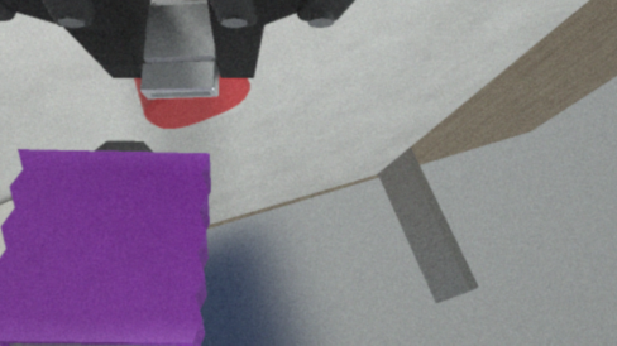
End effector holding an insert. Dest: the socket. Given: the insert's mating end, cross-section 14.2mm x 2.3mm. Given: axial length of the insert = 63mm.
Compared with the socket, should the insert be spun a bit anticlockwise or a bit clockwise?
anticlockwise

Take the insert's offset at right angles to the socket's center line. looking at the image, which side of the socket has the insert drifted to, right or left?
left

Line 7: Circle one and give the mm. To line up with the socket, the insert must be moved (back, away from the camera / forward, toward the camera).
Back, away from the camera, 18.0 mm

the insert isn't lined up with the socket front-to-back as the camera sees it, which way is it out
forward, toward the camera

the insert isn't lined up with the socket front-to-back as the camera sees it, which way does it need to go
back, away from the camera

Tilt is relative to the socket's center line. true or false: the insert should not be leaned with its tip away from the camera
true
